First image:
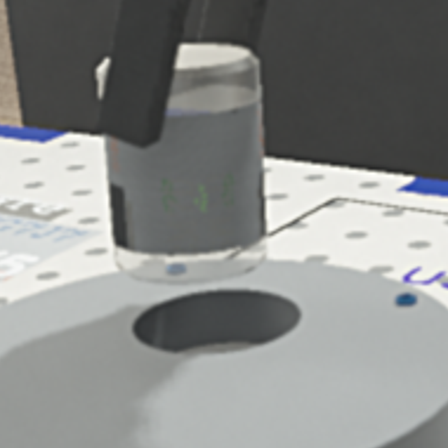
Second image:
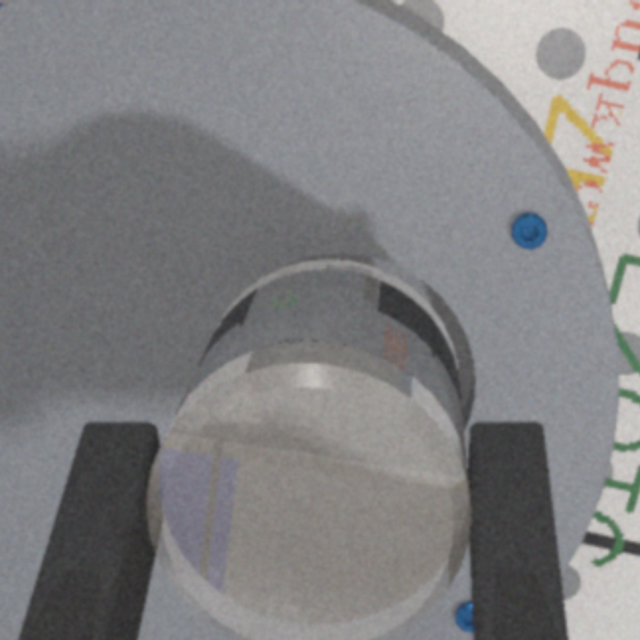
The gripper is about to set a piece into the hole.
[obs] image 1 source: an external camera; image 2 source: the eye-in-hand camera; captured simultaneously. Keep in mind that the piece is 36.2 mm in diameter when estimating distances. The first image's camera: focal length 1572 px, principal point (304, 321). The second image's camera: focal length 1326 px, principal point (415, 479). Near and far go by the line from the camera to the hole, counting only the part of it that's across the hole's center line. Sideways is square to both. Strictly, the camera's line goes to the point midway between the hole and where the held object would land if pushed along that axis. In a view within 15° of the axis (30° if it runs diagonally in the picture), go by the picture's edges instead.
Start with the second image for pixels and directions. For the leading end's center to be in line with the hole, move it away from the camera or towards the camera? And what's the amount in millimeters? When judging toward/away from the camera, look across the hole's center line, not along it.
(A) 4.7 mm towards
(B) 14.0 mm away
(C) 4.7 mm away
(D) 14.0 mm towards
C
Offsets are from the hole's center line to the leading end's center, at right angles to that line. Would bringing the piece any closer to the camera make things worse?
Yes
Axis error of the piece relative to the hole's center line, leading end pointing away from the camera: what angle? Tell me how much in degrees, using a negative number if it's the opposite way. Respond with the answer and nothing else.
1
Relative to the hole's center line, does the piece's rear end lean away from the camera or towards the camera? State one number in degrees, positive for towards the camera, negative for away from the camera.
1
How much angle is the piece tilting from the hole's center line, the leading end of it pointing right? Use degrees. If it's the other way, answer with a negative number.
-4
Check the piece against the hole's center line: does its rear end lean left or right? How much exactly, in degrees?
right, 4°
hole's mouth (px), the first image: (216, 320)
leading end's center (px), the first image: (191, 264)
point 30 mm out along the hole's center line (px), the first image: (205, 199)
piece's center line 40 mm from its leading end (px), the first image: (180, 95)
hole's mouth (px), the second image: (345, 381)
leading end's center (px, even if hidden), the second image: (333, 379)
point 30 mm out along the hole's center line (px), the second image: (319, 454)
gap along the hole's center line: 13.8 mm
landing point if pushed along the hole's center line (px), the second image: (344, 350)
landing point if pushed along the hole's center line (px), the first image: (197, 318)
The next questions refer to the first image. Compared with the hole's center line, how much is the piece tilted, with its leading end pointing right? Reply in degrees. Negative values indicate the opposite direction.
-2
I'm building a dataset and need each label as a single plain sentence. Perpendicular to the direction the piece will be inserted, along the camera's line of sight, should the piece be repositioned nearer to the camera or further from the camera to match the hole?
It should be repositioned nearer to the camera.
